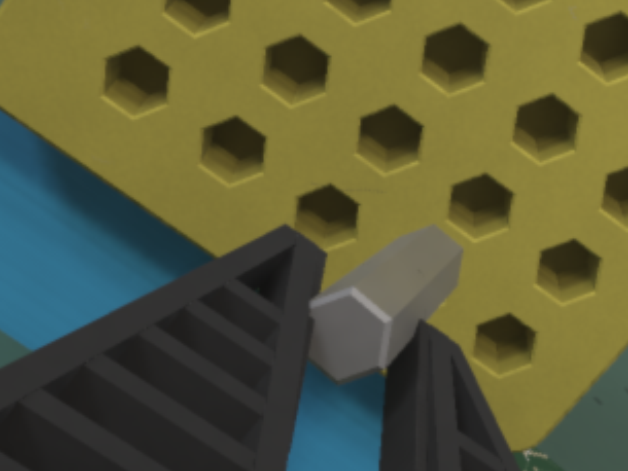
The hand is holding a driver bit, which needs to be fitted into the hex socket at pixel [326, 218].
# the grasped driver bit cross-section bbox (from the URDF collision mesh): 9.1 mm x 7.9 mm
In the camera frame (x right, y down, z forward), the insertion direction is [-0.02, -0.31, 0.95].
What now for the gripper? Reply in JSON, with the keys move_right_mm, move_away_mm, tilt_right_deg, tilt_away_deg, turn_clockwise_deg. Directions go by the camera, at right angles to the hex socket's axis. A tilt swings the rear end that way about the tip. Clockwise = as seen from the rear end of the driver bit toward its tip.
{"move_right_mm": -13.8, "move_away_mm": 6.0, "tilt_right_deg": 11, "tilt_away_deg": 12, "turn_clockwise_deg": 0}
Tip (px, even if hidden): x=429, y=260
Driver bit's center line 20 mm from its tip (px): x=398, y=288
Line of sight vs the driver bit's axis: 12.7°
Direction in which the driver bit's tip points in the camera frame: [0.13, -0.07, 0.99]
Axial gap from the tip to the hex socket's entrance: 25.4 mm
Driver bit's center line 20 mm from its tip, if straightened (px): x=427, y=331
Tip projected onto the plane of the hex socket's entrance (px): x=430, y=190
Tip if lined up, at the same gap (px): x=309, y=292
